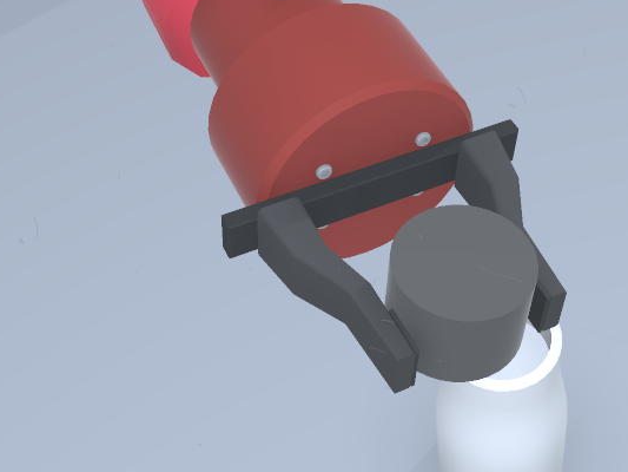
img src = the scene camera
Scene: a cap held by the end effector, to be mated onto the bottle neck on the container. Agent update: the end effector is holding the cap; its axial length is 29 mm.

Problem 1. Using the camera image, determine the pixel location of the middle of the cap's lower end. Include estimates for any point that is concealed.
(453,322)
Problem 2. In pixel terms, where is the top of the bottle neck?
(502,336)
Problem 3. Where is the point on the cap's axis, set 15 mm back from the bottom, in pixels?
(458,291)
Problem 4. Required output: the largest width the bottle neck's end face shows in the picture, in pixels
115
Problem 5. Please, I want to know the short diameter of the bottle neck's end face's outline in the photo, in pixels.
99
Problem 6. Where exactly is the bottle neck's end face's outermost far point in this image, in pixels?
(500,287)
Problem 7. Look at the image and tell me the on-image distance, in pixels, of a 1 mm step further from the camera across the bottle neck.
2.8
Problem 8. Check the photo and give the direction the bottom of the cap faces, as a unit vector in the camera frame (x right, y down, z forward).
[-0.08, 0.70, 0.71]
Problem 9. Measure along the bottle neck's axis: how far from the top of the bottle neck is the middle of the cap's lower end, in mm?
22.6 mm
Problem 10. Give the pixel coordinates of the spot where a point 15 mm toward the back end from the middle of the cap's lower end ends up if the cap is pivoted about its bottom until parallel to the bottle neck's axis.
(452,294)
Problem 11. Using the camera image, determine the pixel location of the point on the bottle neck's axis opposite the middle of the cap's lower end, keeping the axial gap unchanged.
(502,296)
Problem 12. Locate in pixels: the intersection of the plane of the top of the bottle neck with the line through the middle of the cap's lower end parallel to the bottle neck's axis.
(455,362)
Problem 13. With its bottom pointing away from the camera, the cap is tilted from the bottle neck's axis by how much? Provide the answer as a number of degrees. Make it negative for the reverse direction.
-4.6
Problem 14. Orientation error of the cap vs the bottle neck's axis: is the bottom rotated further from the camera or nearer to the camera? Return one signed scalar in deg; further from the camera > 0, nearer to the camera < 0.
-4.6
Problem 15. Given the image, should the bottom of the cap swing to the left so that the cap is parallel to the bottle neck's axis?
no
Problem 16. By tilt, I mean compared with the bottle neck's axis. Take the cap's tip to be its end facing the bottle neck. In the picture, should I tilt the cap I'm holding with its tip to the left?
No
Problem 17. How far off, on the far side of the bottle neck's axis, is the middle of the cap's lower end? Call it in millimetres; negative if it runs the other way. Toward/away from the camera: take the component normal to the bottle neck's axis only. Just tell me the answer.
-9.0
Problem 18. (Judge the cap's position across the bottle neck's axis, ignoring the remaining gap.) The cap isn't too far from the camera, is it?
No, it isn't.
